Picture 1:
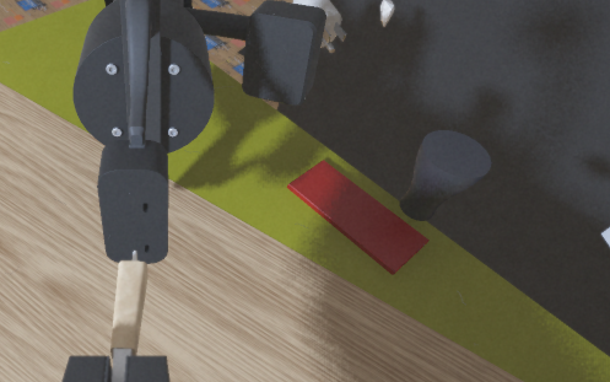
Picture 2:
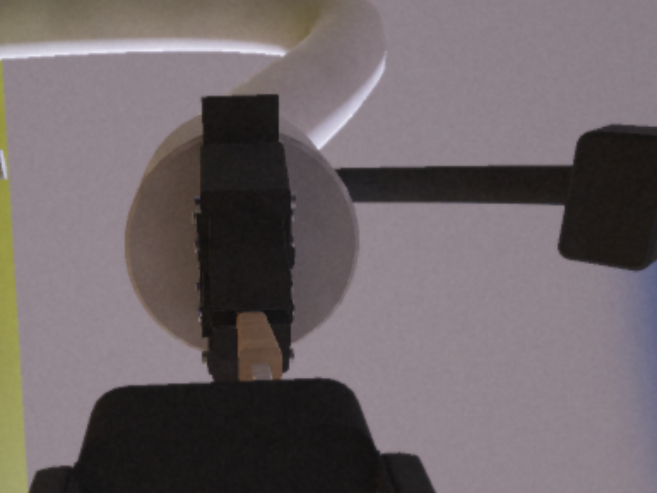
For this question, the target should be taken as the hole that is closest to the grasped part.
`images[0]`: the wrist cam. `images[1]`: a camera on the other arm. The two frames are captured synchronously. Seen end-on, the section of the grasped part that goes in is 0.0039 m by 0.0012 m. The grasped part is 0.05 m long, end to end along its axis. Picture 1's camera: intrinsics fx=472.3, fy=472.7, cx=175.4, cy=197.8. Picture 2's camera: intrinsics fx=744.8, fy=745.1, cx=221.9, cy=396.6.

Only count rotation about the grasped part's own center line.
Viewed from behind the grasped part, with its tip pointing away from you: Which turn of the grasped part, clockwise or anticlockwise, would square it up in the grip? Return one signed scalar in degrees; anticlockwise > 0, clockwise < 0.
0
